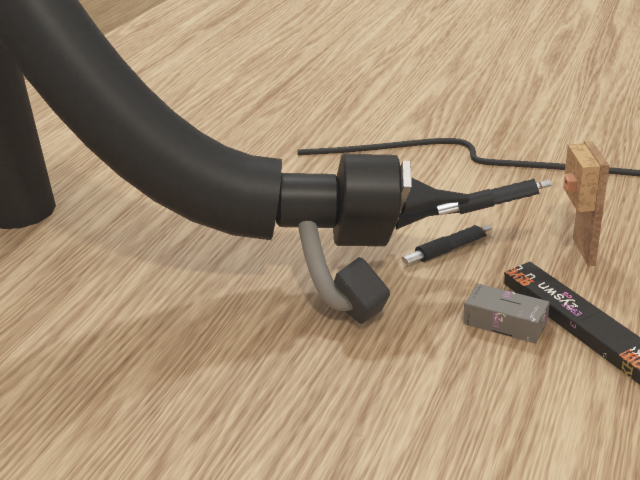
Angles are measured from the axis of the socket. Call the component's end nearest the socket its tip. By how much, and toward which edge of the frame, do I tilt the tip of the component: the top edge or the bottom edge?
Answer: 10° toward the bottom edge
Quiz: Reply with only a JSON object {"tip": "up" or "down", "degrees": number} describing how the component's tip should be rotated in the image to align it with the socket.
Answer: {"tip": "down", "degrees": 10}
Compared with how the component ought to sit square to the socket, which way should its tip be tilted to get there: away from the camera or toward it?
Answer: Away from the camera
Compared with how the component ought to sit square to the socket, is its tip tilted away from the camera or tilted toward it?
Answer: Toward it
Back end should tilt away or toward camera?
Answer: toward
